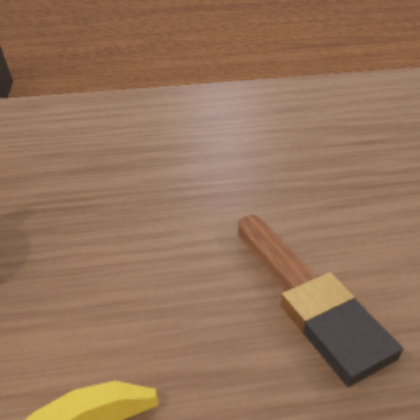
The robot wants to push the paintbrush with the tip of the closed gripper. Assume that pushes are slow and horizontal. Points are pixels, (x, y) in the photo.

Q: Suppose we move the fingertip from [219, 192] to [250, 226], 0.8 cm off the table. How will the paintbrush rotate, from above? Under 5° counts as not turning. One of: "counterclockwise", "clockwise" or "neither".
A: neither
